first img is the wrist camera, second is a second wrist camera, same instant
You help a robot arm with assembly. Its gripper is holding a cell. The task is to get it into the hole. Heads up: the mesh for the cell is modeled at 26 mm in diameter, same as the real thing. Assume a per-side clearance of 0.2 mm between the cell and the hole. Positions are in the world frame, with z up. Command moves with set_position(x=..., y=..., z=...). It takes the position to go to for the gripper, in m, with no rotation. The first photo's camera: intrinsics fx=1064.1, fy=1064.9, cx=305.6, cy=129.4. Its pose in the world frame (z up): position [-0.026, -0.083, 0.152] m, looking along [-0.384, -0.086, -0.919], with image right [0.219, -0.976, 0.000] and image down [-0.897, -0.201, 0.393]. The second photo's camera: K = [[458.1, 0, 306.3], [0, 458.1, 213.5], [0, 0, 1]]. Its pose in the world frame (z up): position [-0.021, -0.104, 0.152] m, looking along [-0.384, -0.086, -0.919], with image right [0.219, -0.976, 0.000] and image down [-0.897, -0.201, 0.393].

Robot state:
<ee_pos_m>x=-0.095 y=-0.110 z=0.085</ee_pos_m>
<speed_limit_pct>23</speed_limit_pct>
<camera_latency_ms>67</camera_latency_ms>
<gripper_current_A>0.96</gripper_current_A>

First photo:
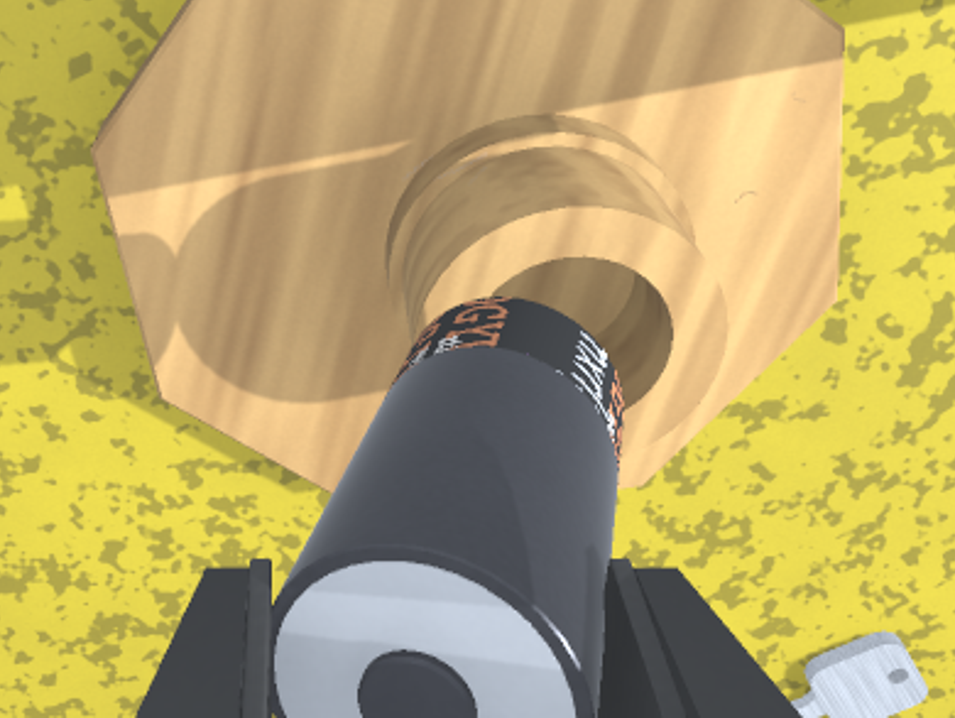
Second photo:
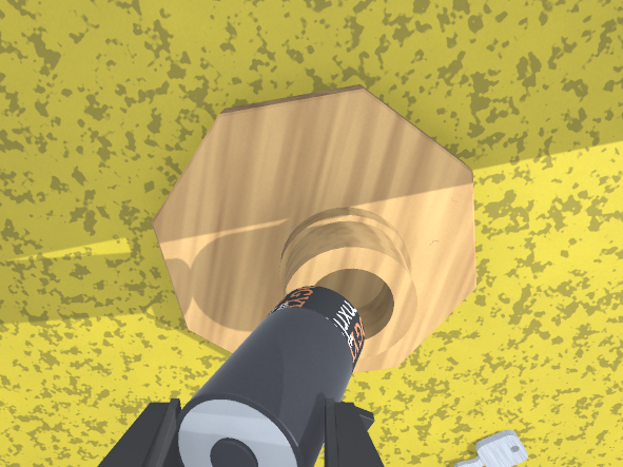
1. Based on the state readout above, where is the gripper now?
x=-0.095 y=-0.110 z=0.085
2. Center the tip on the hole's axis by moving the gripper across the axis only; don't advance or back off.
set_position(x=-0.093, y=-0.120, z=0.085)
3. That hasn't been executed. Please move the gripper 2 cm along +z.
set_position(x=-0.095, y=-0.110, z=0.105)
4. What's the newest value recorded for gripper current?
0.96 A
